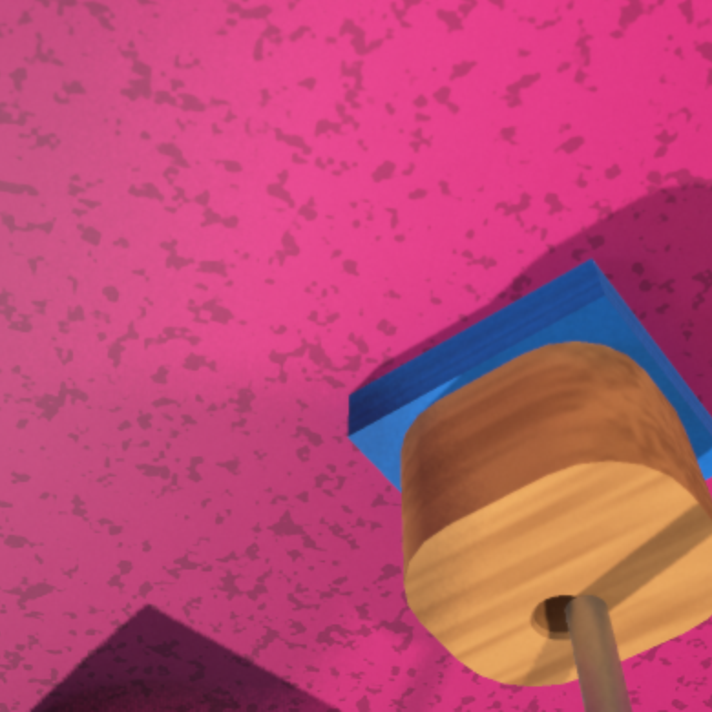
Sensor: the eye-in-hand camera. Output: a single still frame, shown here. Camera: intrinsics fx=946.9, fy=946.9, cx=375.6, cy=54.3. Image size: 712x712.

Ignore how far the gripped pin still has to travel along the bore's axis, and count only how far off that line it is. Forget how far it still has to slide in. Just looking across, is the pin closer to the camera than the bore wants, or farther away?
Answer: closer

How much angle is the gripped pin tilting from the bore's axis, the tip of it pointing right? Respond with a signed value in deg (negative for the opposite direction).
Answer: 0

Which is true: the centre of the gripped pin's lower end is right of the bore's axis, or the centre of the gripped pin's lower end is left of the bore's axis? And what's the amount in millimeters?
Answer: right, 2 mm

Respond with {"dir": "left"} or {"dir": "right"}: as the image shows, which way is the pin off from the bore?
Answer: {"dir": "right"}

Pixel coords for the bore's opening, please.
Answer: [563, 617]

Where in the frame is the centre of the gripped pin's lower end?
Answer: [586, 609]

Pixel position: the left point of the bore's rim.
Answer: [535, 622]

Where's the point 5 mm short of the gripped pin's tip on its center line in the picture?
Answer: [596, 657]

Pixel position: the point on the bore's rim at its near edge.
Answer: [559, 598]

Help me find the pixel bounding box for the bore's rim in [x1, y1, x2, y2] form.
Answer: [534, 598, 591, 637]

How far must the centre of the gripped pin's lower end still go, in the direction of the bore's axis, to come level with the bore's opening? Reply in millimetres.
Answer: 0 mm

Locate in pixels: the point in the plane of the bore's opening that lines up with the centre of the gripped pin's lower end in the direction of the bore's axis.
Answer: [586, 608]

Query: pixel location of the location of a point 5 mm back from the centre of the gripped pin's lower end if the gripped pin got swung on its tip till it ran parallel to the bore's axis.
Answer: [596, 657]
